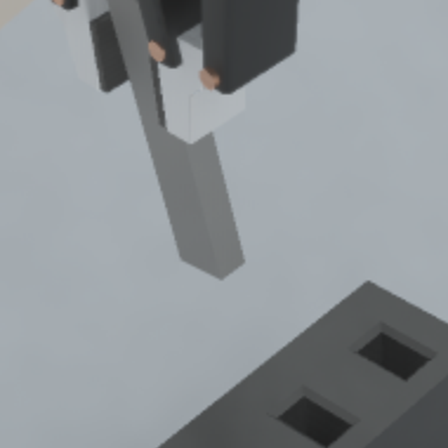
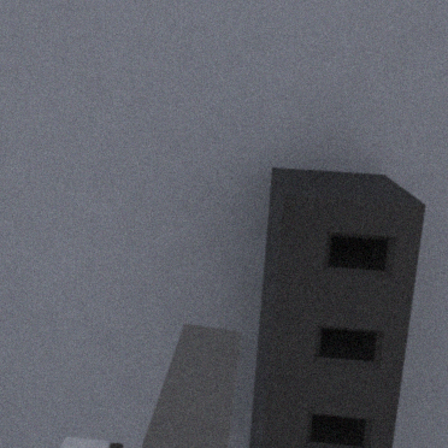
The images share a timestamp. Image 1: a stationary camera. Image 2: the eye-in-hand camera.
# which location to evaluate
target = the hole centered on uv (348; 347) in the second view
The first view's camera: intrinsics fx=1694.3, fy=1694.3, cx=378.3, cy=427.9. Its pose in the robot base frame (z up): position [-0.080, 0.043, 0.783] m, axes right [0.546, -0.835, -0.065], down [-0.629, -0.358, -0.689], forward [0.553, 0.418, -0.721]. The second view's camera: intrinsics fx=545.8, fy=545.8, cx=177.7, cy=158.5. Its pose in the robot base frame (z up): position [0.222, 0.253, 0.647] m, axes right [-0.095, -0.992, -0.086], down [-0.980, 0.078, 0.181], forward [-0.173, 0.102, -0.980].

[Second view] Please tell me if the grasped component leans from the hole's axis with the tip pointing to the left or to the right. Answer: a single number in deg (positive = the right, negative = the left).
+5
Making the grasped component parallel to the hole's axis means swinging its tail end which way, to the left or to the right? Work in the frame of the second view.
Right
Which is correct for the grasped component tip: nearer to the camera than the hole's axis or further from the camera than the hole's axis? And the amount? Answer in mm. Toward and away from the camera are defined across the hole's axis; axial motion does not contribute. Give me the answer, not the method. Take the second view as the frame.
20 mm nearer
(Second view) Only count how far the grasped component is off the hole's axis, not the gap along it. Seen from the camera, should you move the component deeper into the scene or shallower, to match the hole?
Deeper
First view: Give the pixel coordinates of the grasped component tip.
[213, 263]
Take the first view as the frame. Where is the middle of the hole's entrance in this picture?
[314, 416]
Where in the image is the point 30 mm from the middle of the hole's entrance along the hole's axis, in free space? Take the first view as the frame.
[301, 323]
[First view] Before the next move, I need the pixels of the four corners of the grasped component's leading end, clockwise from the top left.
[184, 261], [204, 246], [242, 265], [222, 280]
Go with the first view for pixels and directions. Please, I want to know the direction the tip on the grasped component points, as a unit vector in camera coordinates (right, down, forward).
[0.14, 0.72, 0.68]
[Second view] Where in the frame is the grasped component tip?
[211, 340]
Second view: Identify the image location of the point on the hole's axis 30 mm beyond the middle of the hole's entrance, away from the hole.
[376, 413]
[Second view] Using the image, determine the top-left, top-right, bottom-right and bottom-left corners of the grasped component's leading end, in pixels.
[187, 324], [239, 332], [237, 356], [185, 348]
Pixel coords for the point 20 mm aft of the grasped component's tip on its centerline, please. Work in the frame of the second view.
[201, 387]
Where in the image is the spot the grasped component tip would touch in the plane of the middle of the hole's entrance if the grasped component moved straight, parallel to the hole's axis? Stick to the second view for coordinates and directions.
[213, 305]
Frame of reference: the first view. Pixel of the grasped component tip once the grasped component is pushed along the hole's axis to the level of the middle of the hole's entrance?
[224, 324]
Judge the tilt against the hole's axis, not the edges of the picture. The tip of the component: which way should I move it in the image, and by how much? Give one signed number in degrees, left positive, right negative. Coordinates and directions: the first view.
4°
